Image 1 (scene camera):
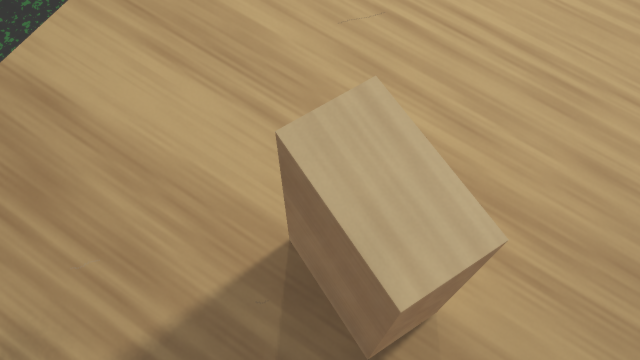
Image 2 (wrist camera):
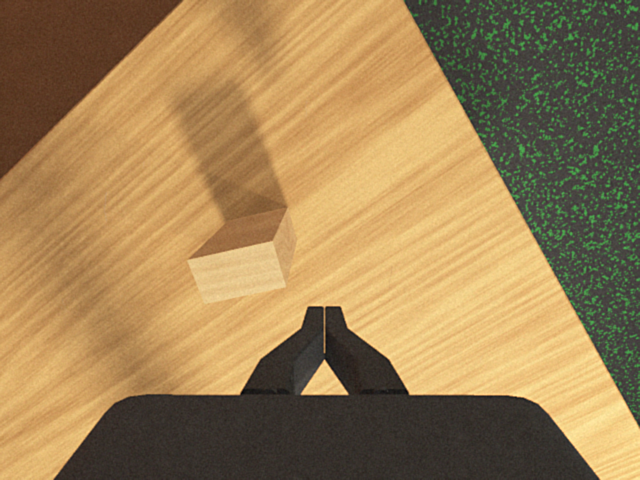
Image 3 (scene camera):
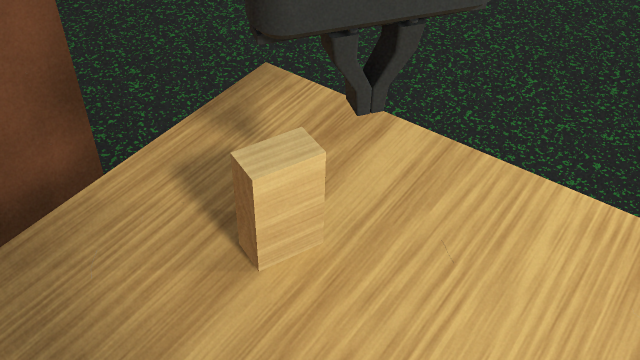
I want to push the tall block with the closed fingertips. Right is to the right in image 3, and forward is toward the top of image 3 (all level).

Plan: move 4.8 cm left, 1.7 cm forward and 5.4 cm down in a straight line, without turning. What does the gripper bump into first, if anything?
The tall block
